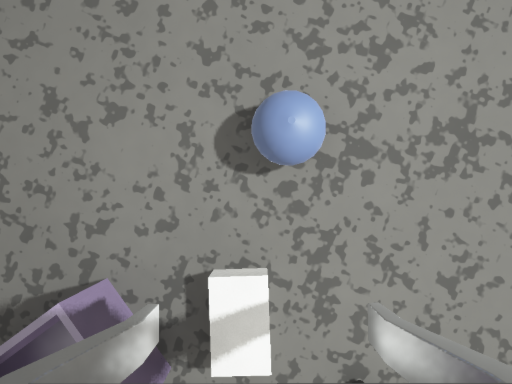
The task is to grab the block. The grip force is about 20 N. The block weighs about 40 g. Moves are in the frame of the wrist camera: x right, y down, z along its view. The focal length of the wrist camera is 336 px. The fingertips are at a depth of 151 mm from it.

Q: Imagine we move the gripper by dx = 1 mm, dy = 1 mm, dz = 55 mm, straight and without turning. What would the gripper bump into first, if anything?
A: Nothing

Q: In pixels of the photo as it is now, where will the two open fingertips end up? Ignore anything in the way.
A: [186, 290] and [339, 289]

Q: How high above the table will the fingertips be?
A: 12 mm
